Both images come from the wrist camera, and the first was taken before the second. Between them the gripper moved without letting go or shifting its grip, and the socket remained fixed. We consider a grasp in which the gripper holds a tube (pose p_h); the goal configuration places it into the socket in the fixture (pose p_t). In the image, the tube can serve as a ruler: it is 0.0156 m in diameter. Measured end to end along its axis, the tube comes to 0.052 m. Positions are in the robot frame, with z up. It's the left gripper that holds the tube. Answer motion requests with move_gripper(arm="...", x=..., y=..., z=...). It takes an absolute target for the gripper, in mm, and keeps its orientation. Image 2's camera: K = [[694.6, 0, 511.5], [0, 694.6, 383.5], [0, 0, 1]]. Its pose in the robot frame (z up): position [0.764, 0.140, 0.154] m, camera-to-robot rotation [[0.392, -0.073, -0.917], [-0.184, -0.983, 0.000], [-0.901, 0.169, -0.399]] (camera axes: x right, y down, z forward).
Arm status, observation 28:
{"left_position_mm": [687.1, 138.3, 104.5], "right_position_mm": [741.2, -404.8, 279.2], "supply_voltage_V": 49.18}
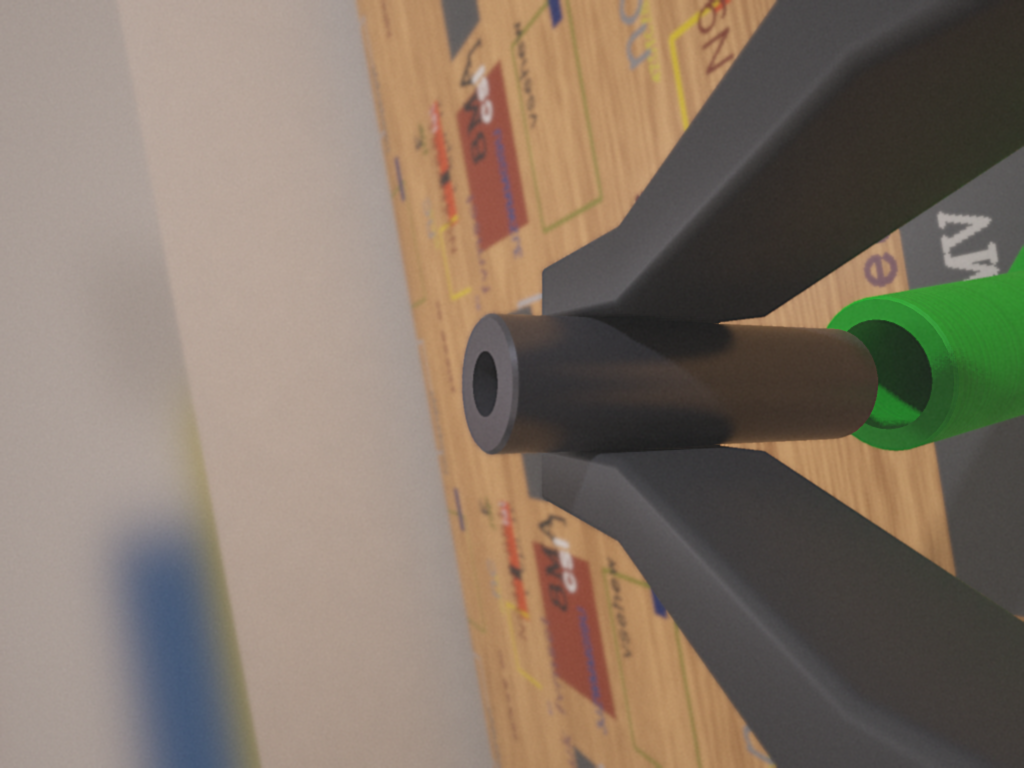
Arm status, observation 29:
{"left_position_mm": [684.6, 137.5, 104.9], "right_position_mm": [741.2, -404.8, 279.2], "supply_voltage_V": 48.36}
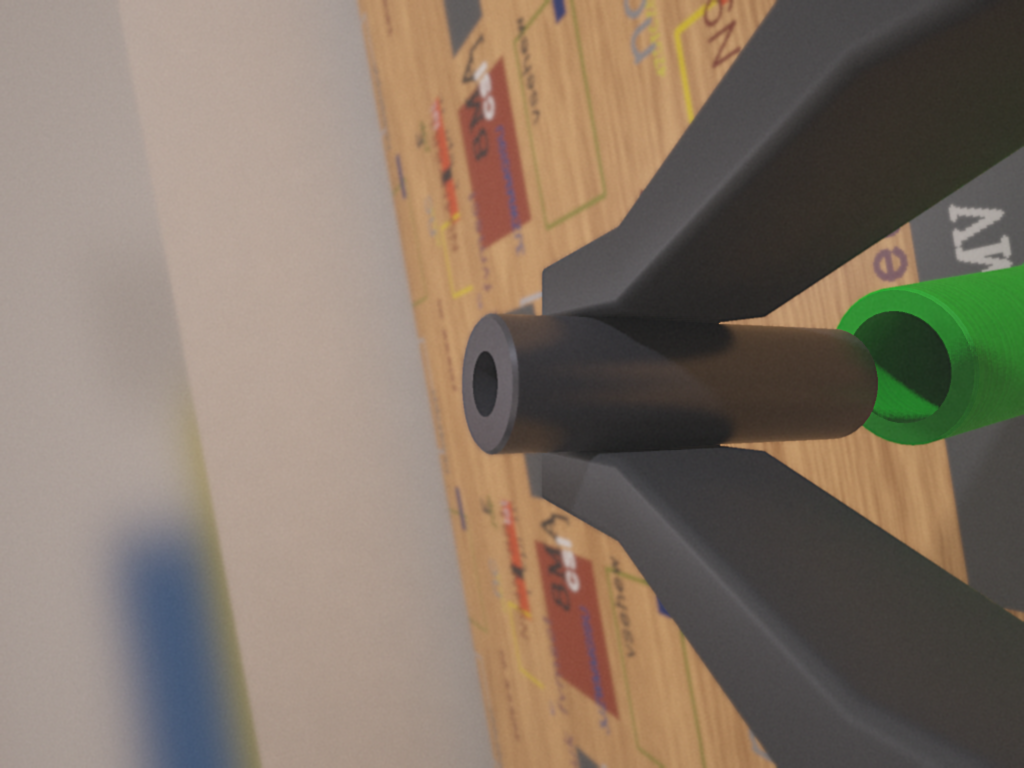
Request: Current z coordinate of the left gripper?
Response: 104.9 mm
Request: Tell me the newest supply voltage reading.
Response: 48.36 V
